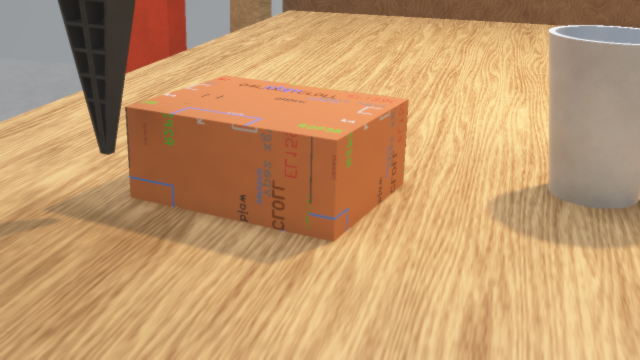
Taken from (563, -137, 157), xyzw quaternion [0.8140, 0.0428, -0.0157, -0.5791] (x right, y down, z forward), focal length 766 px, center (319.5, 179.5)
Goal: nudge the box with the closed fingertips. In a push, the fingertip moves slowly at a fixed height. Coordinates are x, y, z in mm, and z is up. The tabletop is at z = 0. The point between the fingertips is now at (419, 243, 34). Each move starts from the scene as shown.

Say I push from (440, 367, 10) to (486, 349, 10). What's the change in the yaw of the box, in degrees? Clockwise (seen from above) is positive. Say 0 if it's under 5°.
16

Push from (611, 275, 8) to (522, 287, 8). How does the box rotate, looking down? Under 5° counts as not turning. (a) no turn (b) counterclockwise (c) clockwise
a

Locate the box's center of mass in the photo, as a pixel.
(272, 147)

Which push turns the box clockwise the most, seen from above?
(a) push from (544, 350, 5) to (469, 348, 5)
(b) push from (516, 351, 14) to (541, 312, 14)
(b)

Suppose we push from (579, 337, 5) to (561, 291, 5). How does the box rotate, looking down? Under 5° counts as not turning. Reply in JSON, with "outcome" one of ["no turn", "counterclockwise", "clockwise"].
{"outcome": "clockwise"}

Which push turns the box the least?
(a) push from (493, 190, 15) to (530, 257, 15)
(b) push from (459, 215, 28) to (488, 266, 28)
(b)

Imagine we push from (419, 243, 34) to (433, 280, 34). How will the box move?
It slides, and turns clockwise by about 10° (seen from above).

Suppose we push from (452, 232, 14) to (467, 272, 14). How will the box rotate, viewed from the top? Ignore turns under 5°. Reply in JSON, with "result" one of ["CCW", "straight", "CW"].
{"result": "CW"}

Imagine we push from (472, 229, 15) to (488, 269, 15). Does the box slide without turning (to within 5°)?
Yes
